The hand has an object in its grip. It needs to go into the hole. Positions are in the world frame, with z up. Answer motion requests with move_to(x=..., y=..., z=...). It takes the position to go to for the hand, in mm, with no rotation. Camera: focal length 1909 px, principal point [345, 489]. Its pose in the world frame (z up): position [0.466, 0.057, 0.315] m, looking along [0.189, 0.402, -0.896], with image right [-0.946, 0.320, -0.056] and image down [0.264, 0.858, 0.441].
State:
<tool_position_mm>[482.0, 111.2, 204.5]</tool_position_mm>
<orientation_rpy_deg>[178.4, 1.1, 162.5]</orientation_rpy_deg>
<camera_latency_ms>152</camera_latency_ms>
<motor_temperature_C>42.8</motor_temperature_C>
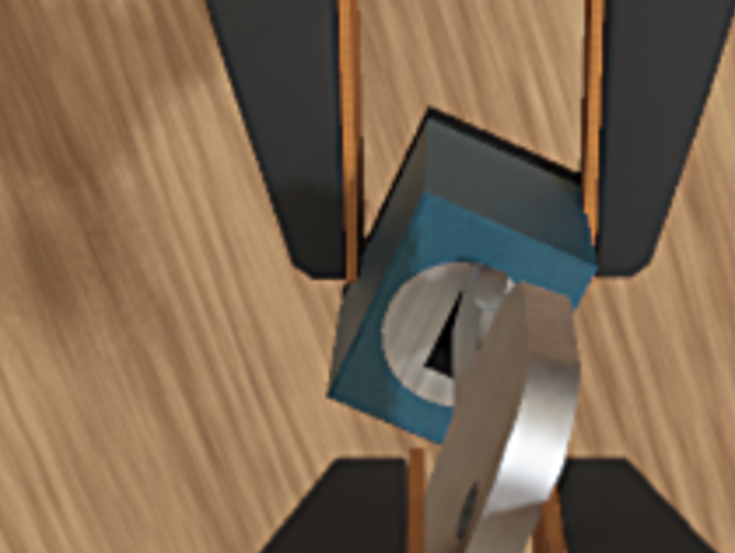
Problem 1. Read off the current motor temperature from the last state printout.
42.8 C
